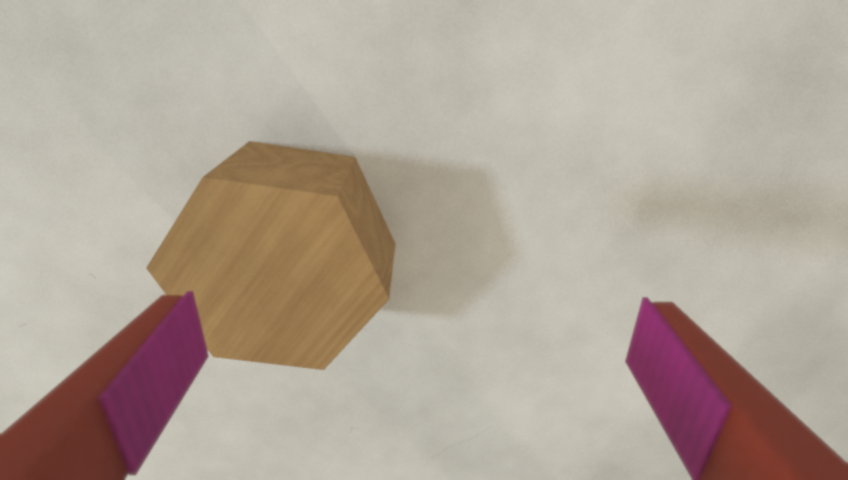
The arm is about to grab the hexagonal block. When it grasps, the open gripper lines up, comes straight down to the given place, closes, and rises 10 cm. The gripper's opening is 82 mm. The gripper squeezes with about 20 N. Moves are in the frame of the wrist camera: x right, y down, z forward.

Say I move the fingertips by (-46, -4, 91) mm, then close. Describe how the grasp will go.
It's held firmly, and lifts cleanly.

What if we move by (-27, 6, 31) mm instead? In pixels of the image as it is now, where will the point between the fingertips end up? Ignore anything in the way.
(313, 328)

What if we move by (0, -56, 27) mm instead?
(419, 80)
